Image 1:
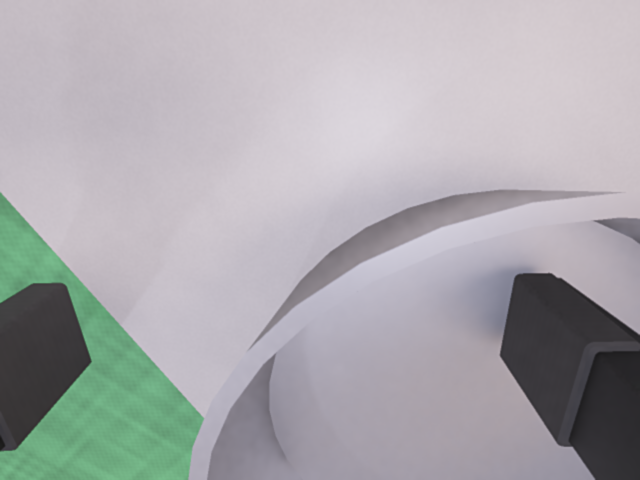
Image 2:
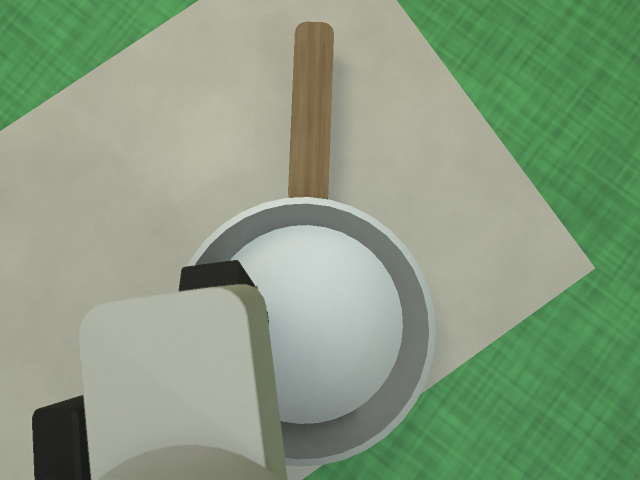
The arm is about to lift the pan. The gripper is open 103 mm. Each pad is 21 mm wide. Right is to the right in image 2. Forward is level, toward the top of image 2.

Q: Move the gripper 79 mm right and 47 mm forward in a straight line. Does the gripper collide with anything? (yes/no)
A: yes
